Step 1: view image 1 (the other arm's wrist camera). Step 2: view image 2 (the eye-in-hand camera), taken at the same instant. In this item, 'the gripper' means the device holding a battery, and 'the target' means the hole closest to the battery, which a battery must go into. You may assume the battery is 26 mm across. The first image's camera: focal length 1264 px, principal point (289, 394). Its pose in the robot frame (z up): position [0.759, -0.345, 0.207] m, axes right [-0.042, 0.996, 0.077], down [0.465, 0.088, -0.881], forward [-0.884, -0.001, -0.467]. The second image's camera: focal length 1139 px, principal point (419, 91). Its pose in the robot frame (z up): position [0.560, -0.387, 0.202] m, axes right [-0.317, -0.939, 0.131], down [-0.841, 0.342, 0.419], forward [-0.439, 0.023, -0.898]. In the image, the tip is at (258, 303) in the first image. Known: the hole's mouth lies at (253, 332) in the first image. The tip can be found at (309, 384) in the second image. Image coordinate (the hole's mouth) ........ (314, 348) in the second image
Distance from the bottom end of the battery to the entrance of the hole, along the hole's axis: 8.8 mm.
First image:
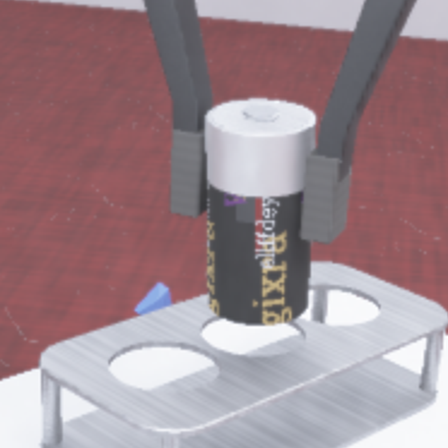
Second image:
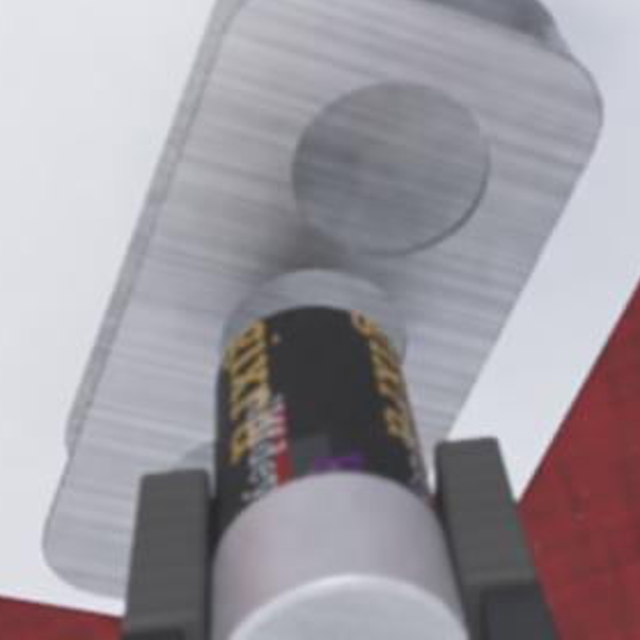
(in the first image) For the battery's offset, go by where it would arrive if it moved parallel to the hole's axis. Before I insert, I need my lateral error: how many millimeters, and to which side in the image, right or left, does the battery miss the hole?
0.8 mm, right
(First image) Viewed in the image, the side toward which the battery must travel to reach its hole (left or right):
Left
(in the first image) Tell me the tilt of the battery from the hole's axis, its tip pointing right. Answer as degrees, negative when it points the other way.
+2.9
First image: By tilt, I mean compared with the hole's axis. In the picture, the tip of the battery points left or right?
right
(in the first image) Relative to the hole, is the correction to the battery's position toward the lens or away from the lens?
Away from the lens
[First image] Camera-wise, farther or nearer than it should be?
Nearer
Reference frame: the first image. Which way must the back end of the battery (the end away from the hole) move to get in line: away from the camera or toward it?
Away from the camera
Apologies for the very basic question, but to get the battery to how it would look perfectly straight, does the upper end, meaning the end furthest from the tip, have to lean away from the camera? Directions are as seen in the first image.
Yes
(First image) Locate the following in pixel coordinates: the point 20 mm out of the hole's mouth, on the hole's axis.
(258, 261)
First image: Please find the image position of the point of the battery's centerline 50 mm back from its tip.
(261, 115)
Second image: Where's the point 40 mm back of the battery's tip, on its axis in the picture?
(335, 605)
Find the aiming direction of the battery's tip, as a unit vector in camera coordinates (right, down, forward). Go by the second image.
[-0.16, -0.35, 0.92]
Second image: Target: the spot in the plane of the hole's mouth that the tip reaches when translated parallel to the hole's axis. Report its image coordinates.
(306, 345)
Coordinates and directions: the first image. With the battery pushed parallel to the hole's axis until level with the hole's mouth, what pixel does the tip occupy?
(256, 334)
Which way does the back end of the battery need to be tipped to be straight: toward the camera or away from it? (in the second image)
The back end needs to be tipped away from the camera.
